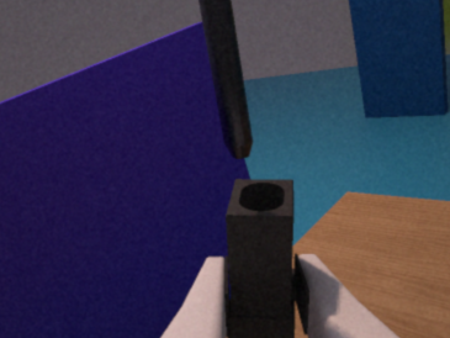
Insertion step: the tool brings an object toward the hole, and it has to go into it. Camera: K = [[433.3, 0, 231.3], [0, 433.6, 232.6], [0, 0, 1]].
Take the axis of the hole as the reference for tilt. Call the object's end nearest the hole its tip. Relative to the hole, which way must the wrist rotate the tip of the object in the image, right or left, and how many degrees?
Left, 8 degrees
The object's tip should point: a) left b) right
a
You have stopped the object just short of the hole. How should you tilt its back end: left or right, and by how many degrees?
Right, 8°
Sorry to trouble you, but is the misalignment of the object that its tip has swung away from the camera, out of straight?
No
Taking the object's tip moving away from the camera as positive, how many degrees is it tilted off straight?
-10°
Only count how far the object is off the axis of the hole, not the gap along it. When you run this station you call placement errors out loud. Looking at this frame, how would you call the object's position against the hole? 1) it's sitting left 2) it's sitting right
1
